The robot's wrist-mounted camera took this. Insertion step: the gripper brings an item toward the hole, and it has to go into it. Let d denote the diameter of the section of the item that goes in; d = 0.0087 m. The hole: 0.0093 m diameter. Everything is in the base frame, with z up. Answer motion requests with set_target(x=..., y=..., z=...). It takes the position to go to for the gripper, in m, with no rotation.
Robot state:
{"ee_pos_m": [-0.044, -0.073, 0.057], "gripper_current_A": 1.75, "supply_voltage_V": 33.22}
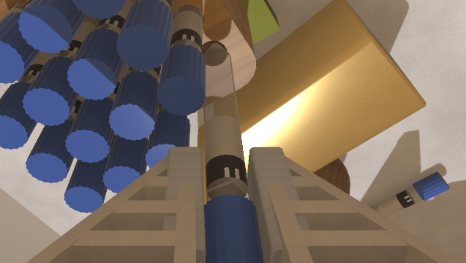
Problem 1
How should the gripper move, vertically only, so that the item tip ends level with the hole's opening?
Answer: set_target(x=-0.044, y=-0.073, z=0.055)
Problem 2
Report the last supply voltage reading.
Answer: 33.22 V
